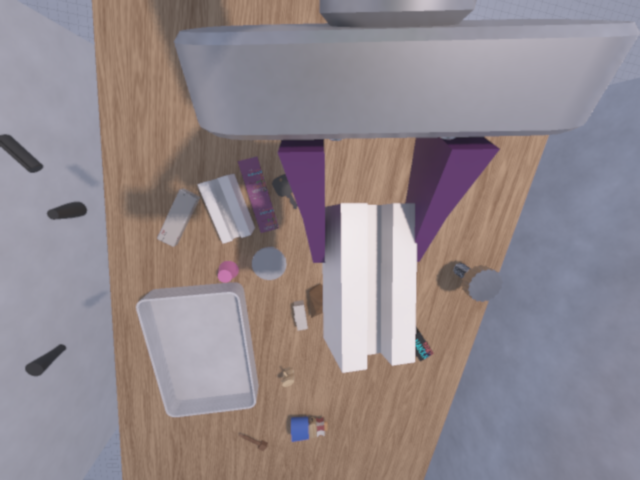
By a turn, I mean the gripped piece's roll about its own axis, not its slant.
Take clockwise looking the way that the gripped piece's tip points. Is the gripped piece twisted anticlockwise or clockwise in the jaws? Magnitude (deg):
13° anticlockwise
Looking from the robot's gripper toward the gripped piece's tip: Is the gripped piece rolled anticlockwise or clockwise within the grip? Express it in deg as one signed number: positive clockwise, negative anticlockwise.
-13
